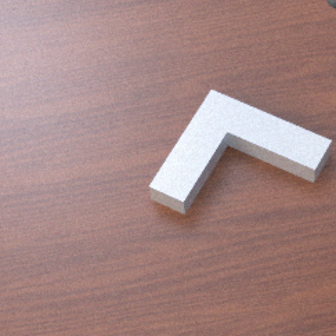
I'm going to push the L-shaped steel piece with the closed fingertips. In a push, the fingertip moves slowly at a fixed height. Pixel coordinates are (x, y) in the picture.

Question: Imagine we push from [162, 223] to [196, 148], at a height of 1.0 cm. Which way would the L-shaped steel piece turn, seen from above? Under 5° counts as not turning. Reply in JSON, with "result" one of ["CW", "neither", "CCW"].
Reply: {"result": "CW"}
